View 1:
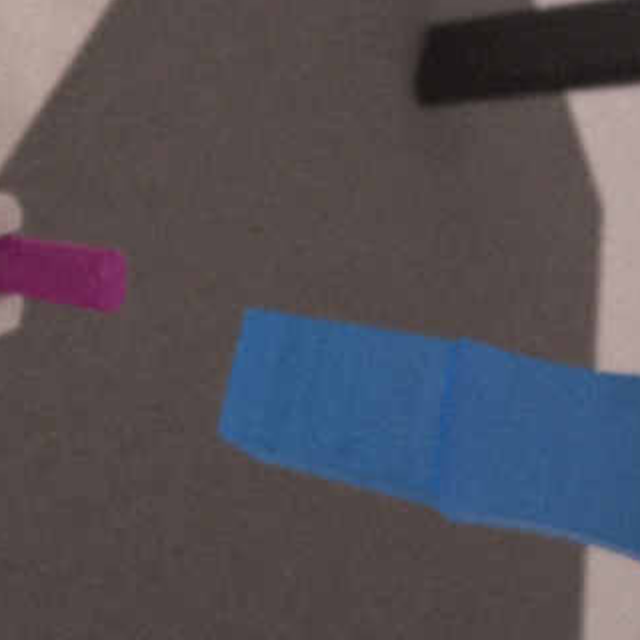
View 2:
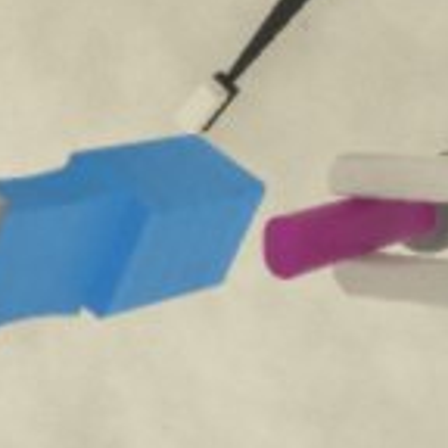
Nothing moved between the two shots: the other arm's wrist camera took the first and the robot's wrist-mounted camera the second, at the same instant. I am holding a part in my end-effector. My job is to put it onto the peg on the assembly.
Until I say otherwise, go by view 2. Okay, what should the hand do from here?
Turn the part 28° counterclockwise, as seen from its tail end. Shift the part 5.9 mm down in the image and 4.8 mm away from the camera. Then guide it straight on.
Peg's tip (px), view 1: (116,281)
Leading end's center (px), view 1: (251,383)
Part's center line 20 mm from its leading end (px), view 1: (468,430)
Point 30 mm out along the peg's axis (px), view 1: (379,324)
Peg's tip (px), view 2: (280,248)
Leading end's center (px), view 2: (208,208)
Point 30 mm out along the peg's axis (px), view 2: (118,296)
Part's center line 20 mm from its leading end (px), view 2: (80,236)
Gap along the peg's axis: 18.4 mm
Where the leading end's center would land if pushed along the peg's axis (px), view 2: (300,186)
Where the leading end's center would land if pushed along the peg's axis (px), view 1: (101,350)
